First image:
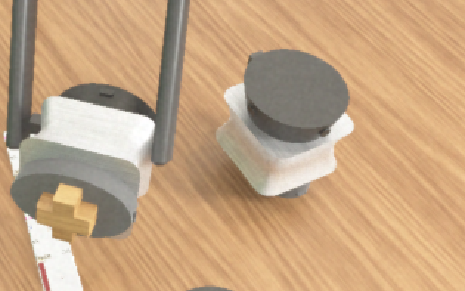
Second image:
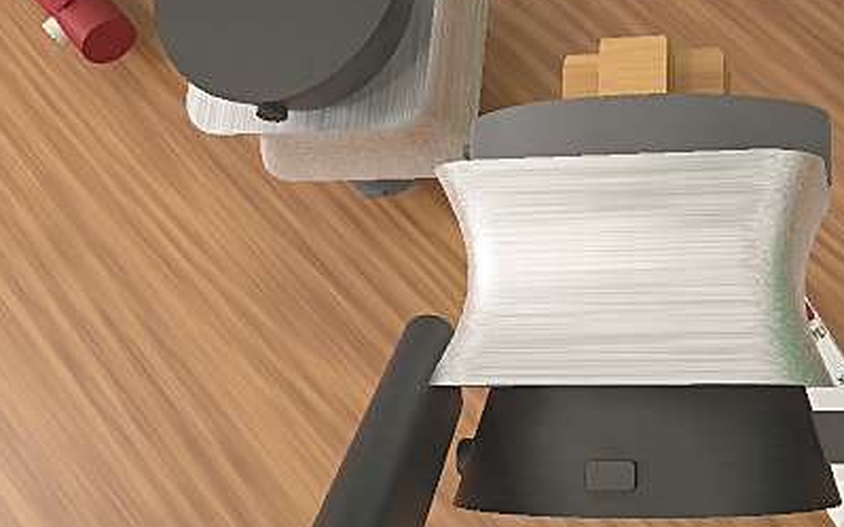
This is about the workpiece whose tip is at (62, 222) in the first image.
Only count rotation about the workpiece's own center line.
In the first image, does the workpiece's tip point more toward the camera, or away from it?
Toward
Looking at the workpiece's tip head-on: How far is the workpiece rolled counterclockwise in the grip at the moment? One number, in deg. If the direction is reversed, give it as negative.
-9
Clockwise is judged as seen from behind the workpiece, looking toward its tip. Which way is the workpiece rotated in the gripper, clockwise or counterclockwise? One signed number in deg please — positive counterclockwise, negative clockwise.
9
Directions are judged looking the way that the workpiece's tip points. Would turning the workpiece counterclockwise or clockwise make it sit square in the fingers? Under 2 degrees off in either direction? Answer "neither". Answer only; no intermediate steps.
Clockwise
